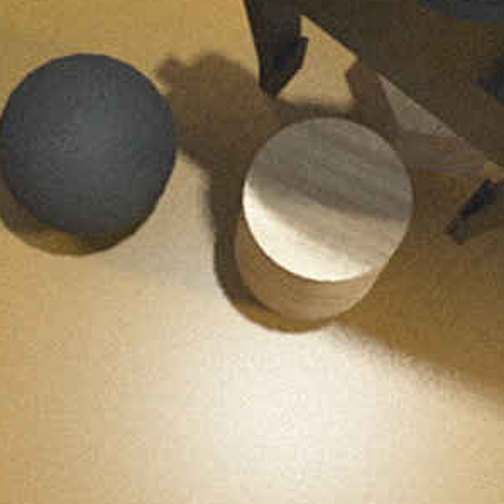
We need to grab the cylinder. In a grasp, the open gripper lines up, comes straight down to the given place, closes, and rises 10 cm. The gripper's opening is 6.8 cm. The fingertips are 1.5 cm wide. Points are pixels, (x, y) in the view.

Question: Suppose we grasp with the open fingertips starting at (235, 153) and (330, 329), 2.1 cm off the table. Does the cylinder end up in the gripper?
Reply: Yes.
